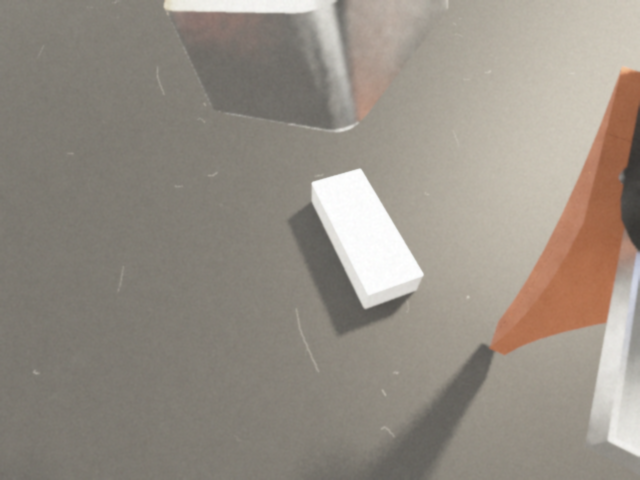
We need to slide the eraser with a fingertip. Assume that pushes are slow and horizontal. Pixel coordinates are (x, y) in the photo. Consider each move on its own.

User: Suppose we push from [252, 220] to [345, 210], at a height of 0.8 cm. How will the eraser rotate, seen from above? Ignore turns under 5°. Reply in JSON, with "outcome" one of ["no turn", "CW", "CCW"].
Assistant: {"outcome": "CW"}

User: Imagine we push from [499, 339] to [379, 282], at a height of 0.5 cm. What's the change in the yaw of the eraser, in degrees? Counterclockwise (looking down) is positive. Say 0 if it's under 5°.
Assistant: -9

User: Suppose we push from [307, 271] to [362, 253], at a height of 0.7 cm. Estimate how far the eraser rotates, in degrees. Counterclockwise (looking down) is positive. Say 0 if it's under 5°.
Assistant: 22

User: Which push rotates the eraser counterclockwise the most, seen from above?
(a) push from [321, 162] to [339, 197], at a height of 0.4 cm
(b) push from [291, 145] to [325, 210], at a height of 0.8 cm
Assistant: (b)

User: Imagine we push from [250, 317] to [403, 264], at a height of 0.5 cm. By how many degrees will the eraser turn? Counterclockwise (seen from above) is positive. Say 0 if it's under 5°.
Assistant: 43

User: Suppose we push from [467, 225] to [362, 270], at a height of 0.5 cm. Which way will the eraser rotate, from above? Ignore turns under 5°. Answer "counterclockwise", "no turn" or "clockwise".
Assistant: clockwise

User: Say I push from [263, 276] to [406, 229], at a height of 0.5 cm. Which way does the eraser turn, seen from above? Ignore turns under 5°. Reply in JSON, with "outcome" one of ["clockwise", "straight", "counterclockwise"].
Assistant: {"outcome": "counterclockwise"}

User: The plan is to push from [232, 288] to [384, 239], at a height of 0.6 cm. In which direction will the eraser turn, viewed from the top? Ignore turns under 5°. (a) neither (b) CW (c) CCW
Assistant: c

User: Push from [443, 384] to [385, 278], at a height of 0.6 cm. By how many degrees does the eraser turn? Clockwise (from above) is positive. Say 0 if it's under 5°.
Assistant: 0

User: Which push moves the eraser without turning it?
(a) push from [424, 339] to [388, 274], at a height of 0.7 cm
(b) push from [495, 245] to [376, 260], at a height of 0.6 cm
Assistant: (a)

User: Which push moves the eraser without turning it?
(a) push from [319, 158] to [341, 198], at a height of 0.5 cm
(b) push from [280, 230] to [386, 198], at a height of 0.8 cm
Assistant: (a)

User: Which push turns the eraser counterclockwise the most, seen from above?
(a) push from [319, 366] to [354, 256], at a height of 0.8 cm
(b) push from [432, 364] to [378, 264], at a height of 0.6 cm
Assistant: (a)
